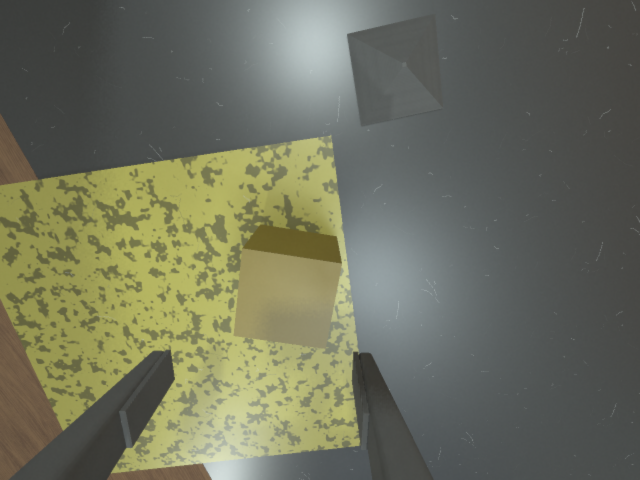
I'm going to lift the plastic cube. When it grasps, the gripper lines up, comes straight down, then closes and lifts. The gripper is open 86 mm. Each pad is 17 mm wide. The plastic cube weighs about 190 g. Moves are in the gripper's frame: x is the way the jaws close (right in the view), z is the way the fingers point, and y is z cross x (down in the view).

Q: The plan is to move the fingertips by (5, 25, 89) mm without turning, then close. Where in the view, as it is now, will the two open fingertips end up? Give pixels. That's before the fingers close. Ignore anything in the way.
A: (234, 316) and (345, 317)

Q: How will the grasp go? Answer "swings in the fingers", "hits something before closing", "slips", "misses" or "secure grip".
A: slips

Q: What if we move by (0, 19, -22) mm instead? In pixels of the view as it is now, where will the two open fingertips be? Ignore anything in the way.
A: (155, 436) and (355, 438)

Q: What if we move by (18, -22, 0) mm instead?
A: (207, 323) and (393, 325)

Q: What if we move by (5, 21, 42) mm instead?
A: (214, 348) and (352, 350)

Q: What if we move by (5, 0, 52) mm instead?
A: (216, 310) and (351, 311)
